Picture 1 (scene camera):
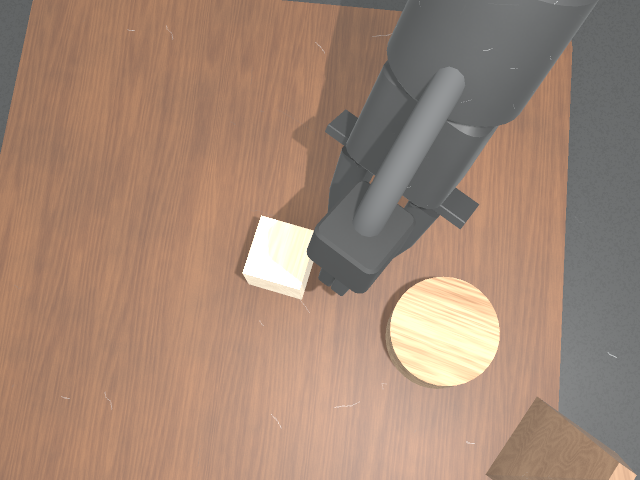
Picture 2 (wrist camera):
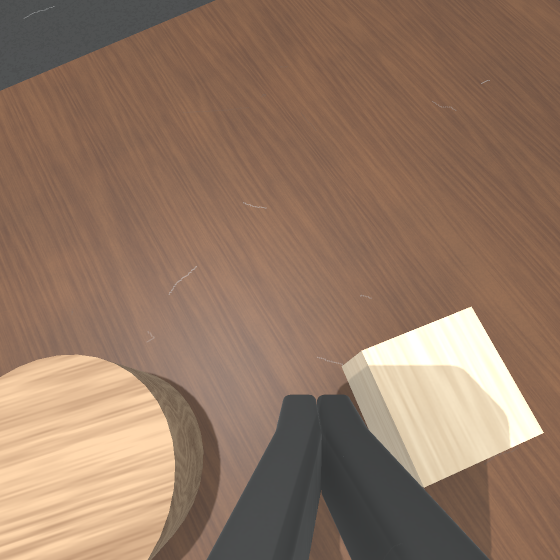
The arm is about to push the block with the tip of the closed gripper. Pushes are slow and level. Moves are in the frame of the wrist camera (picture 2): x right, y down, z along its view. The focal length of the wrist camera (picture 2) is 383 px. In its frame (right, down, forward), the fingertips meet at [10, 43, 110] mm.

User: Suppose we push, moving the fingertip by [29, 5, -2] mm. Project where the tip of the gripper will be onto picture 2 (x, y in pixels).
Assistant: [419, 447]

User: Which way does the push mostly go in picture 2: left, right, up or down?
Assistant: right

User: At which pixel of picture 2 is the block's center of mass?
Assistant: [424, 393]

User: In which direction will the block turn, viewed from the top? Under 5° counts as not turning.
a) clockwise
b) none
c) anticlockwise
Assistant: c
